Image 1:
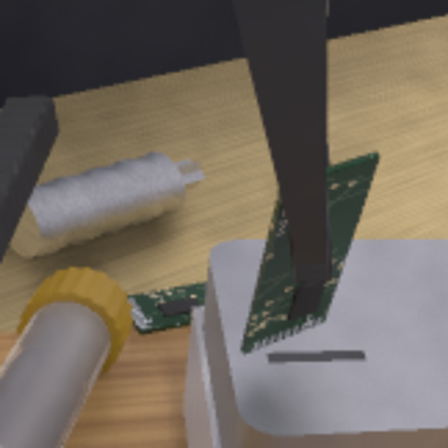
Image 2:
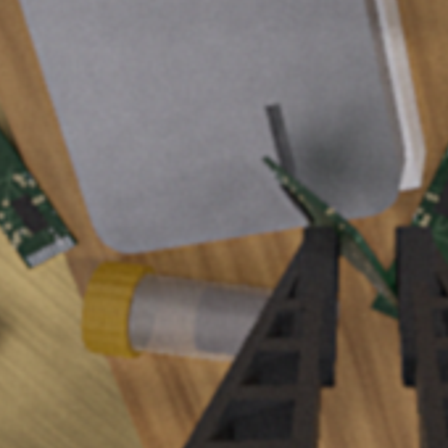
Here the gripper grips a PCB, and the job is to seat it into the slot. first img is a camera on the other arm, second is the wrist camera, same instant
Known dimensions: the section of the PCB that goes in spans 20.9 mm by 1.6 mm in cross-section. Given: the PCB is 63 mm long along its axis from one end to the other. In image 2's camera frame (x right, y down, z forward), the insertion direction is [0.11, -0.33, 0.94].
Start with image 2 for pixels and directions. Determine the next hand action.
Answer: Tilt the PCB's tail end 27.2° left and 4.0° down in the image, pivoting on its tip. Roll it 20.6° clockwise, as seen from its tail end. Shift the PCB 2.0 mm left and 8.4 mm up in the image. Then slide it straight in.
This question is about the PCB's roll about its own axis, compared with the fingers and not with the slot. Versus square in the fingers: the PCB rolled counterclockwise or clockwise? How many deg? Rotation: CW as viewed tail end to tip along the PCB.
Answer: counterclockwise, 32.5°
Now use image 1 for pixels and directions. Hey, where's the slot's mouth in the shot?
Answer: (316, 356)
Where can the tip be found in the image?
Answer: (283, 336)
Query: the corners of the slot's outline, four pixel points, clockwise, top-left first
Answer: (266, 352), (363, 350), (366, 359), (268, 362)
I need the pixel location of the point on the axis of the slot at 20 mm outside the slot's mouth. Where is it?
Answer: (327, 280)
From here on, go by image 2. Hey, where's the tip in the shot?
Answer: (287, 190)
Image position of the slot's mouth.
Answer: (283, 149)
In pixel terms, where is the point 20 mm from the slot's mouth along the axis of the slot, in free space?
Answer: (265, 175)
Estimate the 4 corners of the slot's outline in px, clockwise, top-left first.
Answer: (264, 105), (279, 103), (301, 192), (286, 194)
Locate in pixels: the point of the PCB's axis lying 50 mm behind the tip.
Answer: (359, 253)
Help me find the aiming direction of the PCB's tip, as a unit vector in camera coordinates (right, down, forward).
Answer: [-0.36, -0.24, 0.90]
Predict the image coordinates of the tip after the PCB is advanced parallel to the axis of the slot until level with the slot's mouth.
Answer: (292, 182)
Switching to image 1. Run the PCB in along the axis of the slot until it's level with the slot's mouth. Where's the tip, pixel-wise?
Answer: (280, 358)
